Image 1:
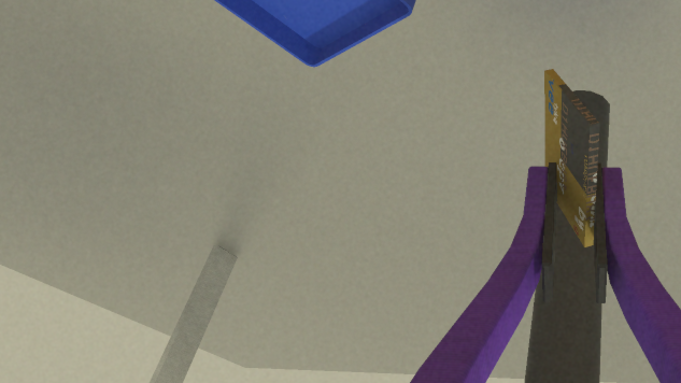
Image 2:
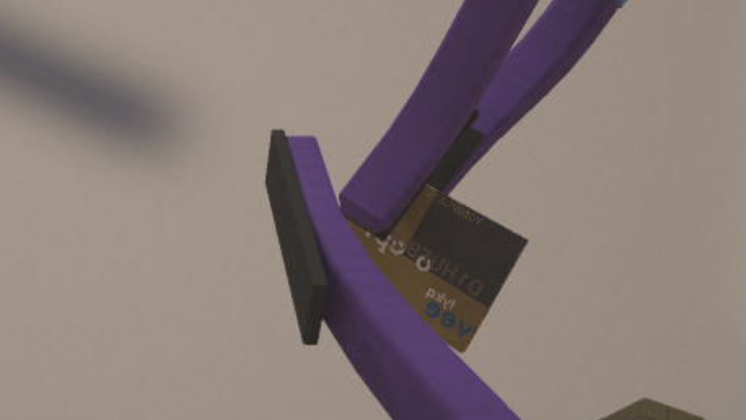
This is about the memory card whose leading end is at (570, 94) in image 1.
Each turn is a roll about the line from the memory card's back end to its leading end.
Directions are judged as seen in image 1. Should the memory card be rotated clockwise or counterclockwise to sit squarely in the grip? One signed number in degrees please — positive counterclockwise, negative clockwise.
-24
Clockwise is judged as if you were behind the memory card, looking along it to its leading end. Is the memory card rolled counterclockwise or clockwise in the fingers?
Clockwise
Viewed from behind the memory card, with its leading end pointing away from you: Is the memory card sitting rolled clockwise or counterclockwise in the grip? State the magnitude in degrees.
24° clockwise
